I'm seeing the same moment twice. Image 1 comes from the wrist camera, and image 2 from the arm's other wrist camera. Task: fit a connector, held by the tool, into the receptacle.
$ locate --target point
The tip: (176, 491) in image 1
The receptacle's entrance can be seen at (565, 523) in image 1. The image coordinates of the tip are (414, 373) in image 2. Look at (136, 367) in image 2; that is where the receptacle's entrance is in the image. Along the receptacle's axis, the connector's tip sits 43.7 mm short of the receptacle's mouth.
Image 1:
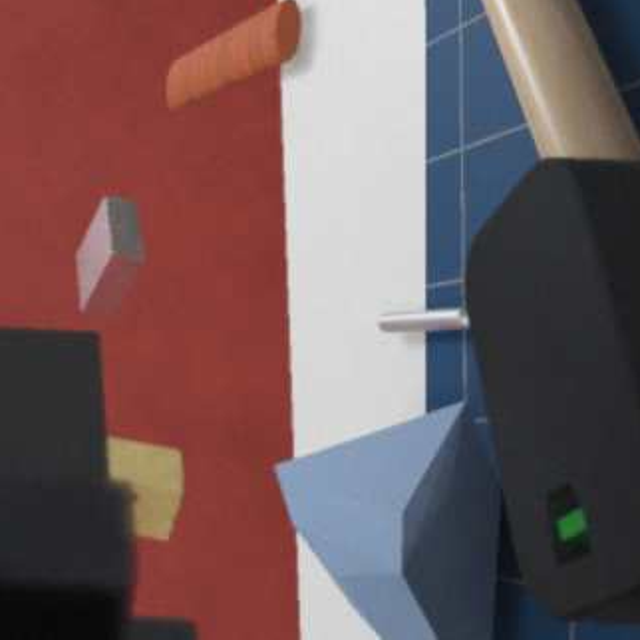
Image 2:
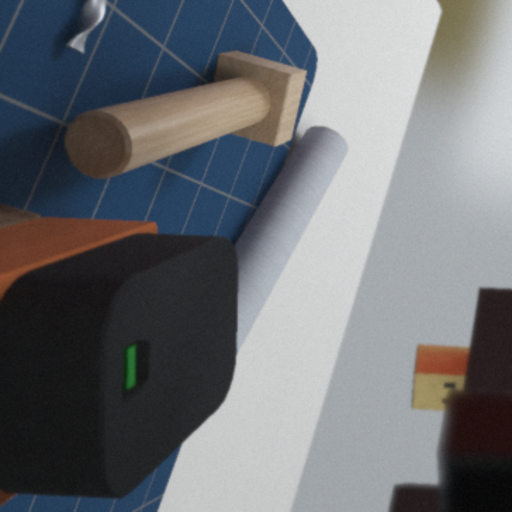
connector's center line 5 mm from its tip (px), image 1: (132, 483)
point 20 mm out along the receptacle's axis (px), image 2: (262, 373)
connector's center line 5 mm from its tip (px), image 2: (445, 375)
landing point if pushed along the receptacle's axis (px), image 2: (142, 360)
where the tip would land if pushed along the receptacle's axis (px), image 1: (560, 509)

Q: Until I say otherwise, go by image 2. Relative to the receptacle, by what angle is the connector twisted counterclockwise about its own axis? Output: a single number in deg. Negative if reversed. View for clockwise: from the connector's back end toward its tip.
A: 26

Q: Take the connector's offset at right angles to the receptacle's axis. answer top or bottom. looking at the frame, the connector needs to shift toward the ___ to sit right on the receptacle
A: bottom

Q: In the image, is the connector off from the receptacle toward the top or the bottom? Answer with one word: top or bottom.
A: top

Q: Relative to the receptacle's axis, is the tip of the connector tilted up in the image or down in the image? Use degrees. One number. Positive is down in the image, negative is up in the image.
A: 0

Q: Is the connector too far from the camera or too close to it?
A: Too far from the camera, by 1.4 mm.

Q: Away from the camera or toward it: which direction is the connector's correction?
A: Toward the camera.

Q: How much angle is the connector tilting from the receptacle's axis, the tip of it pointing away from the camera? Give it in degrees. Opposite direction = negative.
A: -8

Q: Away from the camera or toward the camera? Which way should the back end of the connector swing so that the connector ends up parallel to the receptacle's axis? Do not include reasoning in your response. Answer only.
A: toward
